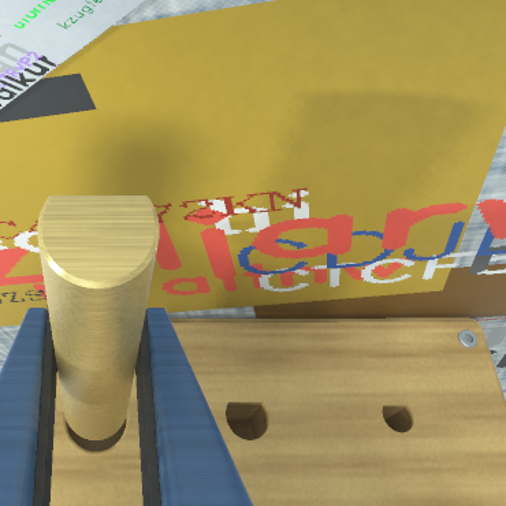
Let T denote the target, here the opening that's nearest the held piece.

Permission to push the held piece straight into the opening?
Yes. It's lined up and straight, so push it straight in.
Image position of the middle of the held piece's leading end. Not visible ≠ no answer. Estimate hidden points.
(95, 404)
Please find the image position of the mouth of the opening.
(96, 416)
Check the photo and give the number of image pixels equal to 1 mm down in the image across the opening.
4.9
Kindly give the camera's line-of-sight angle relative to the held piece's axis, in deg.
11 degrees
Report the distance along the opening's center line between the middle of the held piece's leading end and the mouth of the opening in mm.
Unclear from nearly end-on: about 6 to 25 mm. A side view would help.
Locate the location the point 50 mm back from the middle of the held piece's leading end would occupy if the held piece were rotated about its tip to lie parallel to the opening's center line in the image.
(96, 336)
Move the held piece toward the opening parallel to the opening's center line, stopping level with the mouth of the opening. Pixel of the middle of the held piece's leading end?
(95, 416)
